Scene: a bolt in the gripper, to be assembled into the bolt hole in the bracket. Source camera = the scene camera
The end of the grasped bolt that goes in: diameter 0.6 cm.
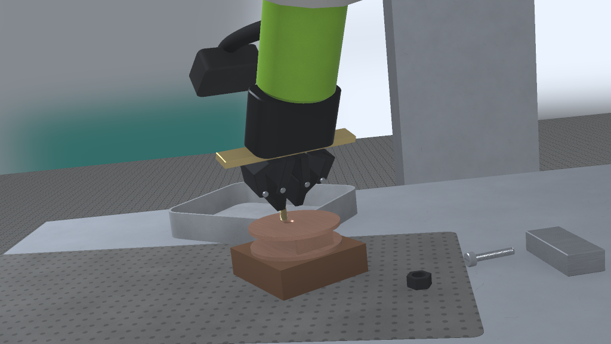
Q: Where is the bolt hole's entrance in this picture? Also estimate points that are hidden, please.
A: (288, 221)
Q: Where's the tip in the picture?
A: (284, 219)
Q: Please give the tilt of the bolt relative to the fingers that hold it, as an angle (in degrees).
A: 23 deg
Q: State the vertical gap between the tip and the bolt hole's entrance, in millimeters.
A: 1.9 mm
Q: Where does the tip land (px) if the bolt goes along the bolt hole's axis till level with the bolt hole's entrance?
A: (284, 222)
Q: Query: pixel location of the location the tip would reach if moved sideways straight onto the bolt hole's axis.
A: (288, 219)
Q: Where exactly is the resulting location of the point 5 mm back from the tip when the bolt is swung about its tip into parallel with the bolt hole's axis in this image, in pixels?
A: (283, 213)
